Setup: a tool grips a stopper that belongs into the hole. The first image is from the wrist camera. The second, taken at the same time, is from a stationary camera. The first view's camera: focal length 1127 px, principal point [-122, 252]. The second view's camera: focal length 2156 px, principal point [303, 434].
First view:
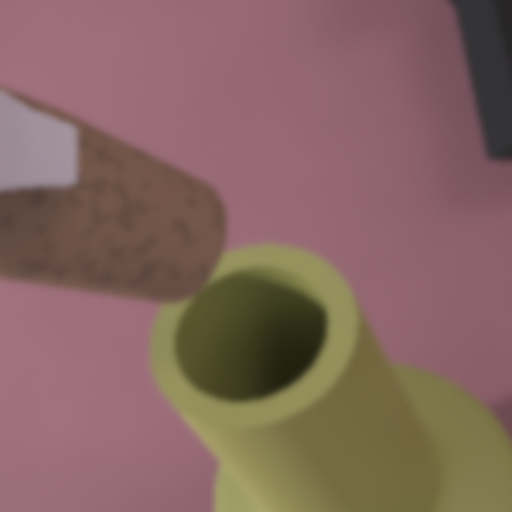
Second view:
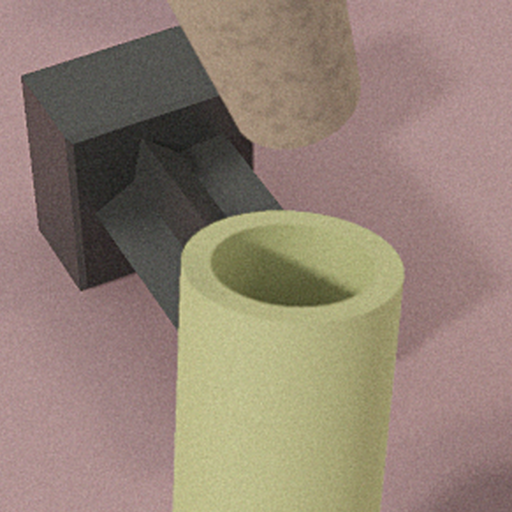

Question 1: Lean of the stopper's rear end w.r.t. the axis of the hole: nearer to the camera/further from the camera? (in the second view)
nearer

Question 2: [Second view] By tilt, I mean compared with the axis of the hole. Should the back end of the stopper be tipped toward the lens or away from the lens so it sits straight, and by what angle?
Away from the lens, 23°

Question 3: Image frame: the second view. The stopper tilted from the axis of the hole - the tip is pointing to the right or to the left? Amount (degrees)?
right, 16°

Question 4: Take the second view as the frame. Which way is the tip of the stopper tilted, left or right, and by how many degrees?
Right, 16 degrees

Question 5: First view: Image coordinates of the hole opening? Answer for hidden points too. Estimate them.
[248, 332]

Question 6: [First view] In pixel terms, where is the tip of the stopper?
[179, 241]

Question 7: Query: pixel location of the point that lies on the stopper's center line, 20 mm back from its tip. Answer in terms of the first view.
[39, 197]

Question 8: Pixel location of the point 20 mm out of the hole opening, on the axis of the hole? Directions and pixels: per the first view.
[190, 248]

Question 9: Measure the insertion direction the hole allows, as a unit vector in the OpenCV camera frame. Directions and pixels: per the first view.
[0.55, 0.53, 0.65]

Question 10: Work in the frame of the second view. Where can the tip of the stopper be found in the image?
[296, 98]

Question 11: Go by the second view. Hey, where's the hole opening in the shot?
[292, 264]

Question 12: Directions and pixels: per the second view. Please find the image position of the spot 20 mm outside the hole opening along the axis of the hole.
[303, 110]

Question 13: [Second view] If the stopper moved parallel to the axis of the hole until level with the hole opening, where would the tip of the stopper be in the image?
[285, 264]

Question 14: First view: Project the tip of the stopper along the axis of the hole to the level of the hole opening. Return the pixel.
[242, 331]

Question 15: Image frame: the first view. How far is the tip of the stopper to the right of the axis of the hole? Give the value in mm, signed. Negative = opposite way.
-0.6
